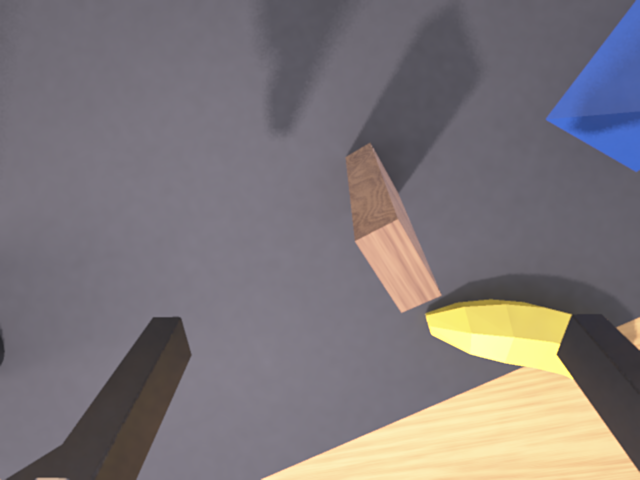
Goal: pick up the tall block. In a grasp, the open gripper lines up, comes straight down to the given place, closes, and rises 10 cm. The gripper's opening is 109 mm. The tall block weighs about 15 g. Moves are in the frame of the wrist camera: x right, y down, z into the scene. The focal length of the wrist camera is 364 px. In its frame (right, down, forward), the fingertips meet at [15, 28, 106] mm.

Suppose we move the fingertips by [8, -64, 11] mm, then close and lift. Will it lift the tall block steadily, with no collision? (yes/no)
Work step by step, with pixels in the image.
Open fingertips: [223, 133] and [563, 124]
Their height above the table: 36 mm
Way in: clear.
Between the pads: nothing. They close 5 mm to the side of it.
Answer: no
